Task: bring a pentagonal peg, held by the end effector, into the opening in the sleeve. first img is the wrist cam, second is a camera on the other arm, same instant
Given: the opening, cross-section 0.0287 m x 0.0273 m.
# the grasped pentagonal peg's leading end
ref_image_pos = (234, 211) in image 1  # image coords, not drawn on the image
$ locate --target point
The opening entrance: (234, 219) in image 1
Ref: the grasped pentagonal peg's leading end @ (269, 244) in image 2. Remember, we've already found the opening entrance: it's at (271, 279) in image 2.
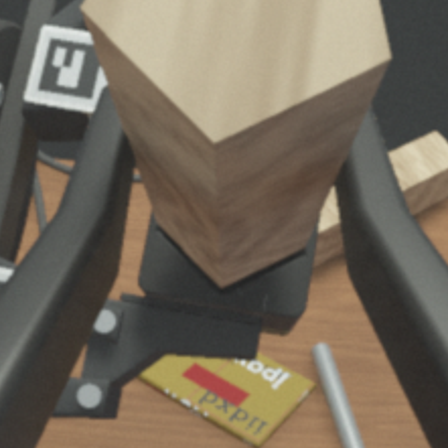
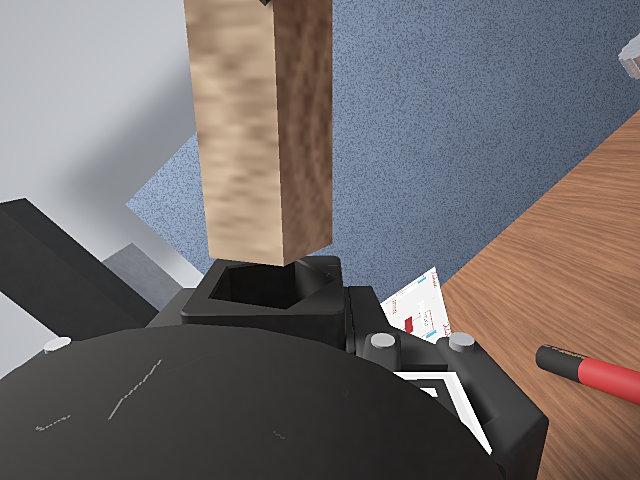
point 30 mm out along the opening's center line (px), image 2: (263, 152)
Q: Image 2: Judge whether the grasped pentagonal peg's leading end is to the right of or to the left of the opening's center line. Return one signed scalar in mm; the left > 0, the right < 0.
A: -0.2
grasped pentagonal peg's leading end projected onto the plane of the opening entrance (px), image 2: (271, 279)
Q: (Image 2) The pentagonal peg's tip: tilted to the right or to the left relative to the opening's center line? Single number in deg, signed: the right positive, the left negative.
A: -0.5
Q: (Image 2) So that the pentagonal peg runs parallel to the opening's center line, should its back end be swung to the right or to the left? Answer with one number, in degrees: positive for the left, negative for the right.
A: +0.5
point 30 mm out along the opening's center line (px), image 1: (235, 184)
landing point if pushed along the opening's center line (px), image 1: (234, 220)
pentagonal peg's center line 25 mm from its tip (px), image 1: (235, 181)
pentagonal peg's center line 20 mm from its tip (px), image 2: (265, 156)
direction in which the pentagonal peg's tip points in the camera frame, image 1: [-0.01, 0.40, 0.92]
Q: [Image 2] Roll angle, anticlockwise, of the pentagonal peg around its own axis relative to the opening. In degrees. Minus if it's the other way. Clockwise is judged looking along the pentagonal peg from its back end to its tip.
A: 0.0
